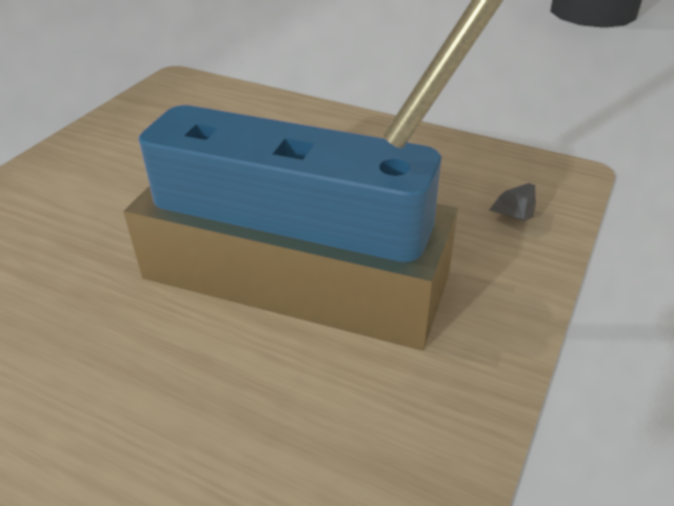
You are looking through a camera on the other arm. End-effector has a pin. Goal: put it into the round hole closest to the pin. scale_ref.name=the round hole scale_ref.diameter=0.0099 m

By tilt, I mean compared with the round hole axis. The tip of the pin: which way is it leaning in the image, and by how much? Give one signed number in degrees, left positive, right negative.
29.9°
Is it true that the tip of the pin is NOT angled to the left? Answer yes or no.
no
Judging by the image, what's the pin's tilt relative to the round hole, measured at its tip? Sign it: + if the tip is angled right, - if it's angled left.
-29.9°
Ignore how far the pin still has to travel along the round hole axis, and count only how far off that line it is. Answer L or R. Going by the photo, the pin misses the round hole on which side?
L
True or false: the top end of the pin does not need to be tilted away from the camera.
True
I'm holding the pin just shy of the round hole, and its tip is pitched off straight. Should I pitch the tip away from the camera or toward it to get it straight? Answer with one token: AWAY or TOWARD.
AWAY
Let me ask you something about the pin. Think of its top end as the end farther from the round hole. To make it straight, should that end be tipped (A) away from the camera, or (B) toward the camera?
B
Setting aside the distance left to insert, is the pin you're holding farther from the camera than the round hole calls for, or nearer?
Farther
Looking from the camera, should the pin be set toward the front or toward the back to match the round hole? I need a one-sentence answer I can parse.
It should be set toward the front.
